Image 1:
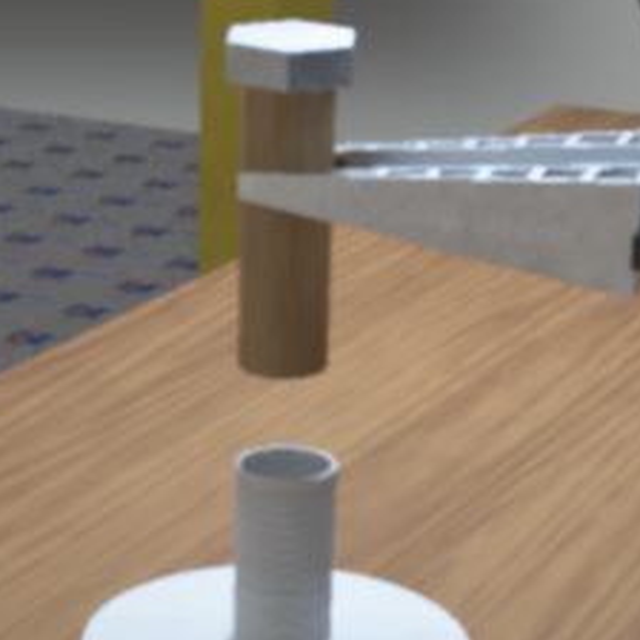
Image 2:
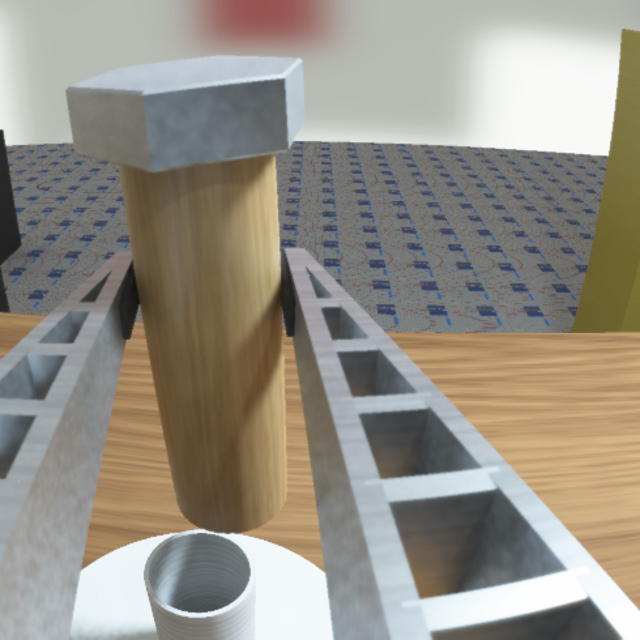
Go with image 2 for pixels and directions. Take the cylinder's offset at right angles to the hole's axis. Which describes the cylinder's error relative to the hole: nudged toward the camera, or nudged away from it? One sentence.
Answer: It's nudged away from the camera.

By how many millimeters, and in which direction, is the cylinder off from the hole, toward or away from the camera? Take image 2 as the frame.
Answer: 4.5 mm away from the camera

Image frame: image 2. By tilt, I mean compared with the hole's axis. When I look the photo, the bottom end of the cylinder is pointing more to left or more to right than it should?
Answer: right

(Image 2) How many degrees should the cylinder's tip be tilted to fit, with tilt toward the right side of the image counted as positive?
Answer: -3°

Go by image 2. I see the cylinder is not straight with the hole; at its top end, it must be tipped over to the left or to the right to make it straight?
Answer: It must be tipped to the right.

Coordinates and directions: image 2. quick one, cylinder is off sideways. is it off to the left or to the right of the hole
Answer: to the right

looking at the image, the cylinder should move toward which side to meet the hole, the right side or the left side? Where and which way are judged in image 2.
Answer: the left side

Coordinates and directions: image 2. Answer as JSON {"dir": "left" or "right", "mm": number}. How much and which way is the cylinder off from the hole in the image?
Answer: {"dir": "right", "mm": 9.9}
